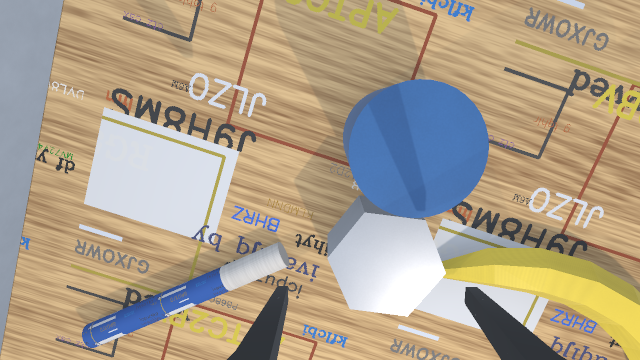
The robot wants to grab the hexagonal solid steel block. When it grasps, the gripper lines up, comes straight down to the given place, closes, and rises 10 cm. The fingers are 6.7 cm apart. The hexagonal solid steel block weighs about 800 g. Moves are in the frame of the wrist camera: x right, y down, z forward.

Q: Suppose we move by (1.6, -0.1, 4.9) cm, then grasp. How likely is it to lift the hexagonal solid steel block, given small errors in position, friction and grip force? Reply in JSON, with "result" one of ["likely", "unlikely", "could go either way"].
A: {"result": "unlikely"}

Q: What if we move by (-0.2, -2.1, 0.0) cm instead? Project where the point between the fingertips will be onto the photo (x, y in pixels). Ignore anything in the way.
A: (371, 237)

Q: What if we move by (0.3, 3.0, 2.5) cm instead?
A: (373, 345)
